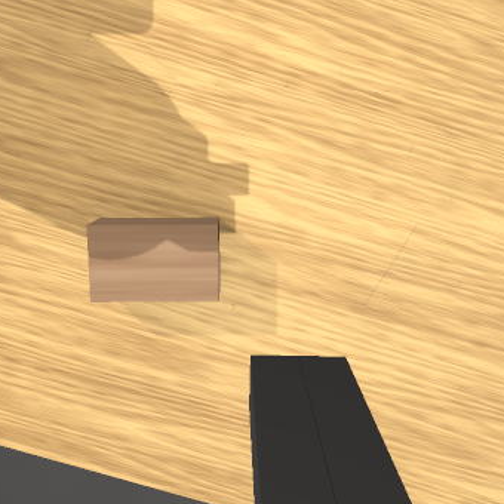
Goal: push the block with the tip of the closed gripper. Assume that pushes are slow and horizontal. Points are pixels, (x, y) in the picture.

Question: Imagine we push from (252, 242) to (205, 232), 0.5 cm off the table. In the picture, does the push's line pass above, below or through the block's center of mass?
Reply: Above it

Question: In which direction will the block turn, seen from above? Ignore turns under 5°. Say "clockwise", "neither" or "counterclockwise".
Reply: counterclockwise
